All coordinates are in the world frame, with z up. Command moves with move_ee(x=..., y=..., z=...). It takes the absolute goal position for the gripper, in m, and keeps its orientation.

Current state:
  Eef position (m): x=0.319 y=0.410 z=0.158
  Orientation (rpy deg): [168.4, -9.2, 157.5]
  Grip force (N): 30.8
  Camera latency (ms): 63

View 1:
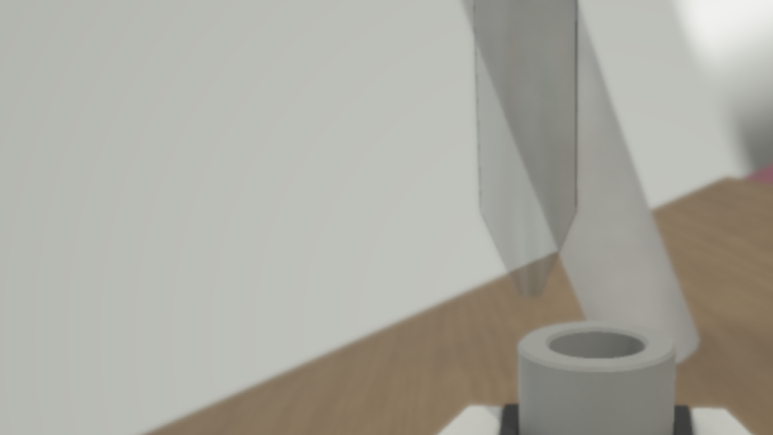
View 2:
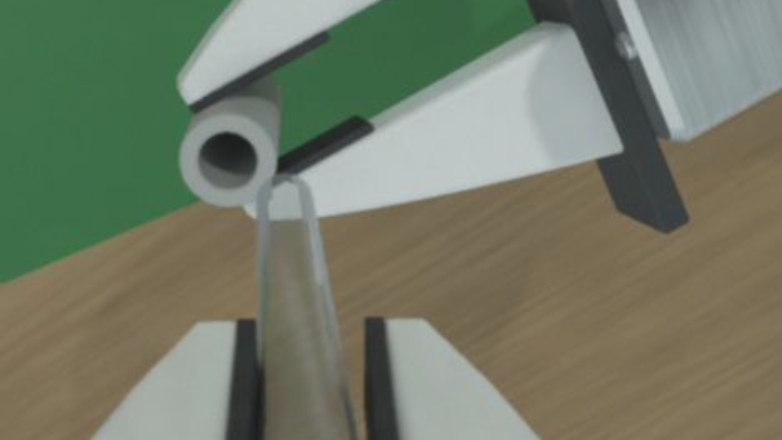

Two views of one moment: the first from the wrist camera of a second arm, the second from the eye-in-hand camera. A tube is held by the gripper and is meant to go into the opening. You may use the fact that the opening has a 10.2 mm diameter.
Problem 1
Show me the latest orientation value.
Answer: [168.4, -9.2, 157.5]
